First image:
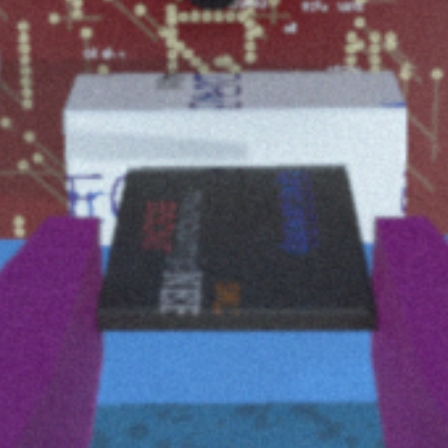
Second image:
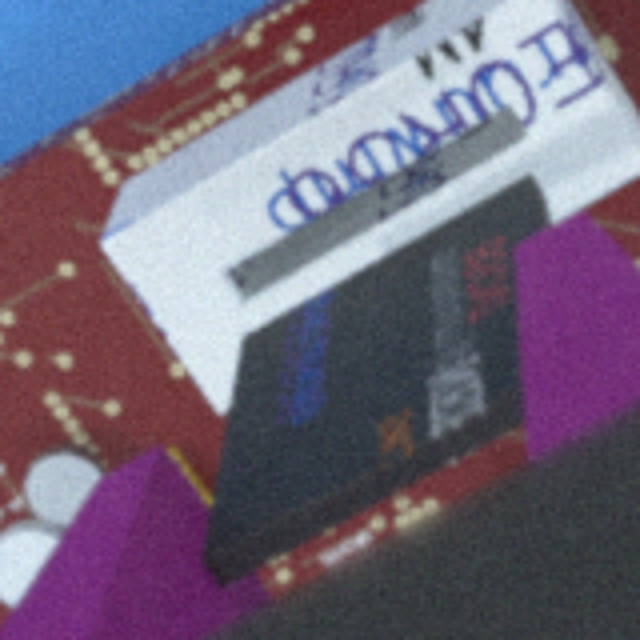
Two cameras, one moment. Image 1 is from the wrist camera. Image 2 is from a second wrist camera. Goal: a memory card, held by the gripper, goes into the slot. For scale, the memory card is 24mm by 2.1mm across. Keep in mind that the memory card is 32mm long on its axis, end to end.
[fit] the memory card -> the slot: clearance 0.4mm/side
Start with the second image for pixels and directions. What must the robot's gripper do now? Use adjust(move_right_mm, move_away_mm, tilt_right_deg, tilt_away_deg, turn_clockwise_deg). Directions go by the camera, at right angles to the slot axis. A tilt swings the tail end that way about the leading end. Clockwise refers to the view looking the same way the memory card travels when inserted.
adjust(-1.2, -2.2, 0, 0, -1)
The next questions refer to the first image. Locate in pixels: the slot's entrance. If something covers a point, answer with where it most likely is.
(236, 179)
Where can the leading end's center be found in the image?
(237, 180)
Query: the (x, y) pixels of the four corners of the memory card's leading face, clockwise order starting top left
(125, 170), (348, 170), (348, 189), (126, 189)
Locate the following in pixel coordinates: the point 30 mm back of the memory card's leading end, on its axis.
(237, 311)
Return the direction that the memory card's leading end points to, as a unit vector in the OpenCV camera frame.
[0.00, -0.27, 0.96]
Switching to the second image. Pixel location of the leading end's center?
(392, 265)
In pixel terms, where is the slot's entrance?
(376, 205)
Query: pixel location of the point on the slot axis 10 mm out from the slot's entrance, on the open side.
(375, 255)
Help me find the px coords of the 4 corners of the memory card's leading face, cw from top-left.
(241, 334), (531, 170), (546, 195), (257, 357)
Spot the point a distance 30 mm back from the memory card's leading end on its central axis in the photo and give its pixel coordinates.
(391, 462)
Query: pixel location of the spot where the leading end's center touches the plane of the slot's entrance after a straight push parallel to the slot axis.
(392, 233)
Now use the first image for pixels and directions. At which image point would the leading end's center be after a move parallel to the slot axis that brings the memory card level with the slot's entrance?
(237, 158)
